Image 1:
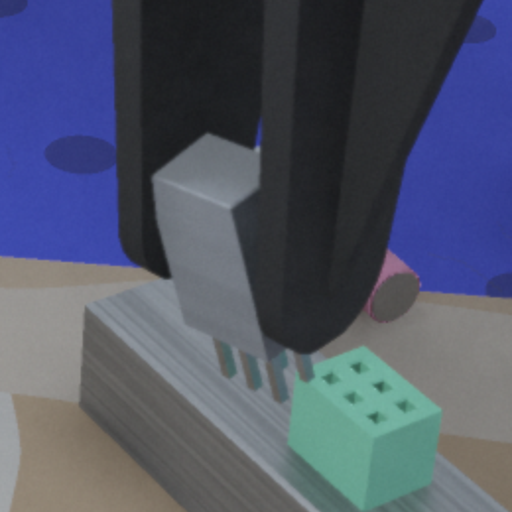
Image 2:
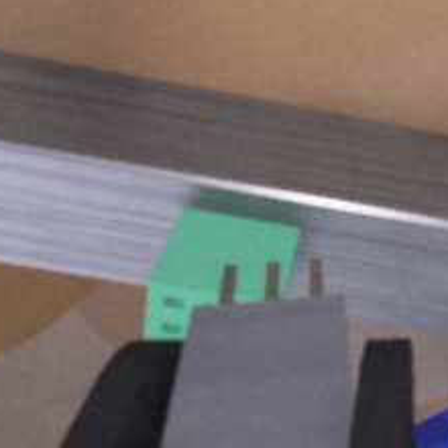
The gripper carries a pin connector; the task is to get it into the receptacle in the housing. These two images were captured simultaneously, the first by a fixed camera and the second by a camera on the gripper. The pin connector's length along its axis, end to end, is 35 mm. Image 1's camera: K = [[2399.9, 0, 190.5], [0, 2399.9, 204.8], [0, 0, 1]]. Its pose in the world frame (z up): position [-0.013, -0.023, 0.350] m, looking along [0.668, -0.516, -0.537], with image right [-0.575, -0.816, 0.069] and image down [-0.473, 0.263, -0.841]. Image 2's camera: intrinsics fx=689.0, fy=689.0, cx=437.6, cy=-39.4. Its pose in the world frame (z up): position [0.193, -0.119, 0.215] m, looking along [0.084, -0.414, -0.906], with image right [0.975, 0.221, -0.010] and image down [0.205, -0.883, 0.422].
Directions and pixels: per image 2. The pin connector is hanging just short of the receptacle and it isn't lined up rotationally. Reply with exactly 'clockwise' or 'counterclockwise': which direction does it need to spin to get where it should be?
clockwise
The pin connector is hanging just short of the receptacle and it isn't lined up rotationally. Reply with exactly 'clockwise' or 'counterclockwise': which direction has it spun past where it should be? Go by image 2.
counterclockwise
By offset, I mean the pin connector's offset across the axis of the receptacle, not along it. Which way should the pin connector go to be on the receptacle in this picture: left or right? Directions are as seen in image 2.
left
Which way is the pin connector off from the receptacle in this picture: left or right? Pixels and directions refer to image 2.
right
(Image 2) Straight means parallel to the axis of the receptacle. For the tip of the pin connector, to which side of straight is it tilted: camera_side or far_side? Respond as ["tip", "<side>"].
["tip", "far_side"]
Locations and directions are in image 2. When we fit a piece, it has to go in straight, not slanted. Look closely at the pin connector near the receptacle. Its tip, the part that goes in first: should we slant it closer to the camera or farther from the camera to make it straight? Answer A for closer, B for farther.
A
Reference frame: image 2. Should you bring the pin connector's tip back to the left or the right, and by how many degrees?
The right, 7°
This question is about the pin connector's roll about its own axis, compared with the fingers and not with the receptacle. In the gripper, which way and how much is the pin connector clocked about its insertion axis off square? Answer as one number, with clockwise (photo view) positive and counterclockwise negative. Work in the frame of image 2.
4°
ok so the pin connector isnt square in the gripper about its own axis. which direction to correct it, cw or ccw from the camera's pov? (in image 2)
ccw
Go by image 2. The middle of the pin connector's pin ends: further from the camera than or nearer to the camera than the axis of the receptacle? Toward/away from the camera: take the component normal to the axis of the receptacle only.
Nearer
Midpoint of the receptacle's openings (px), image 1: (368, 390)
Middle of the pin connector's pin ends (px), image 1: (268, 376)
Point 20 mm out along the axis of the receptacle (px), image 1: (385, 270)
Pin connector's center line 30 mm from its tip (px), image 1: (224, 196)
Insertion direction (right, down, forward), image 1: [-0.07, 0.84, 0.54]
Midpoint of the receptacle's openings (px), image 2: (210, 324)
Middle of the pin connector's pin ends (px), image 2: (273, 284)
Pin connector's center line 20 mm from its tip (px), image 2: (264, 425)
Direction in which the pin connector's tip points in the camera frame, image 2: [-0.19, -0.23, 0.96]
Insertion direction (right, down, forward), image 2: [0.01, -0.42, 0.91]
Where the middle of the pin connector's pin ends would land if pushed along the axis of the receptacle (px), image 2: (277, 270)
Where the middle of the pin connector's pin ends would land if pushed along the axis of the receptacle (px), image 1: (267, 388)
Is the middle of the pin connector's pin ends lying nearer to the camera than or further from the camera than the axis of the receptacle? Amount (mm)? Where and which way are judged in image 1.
Nearer, 2.5 mm
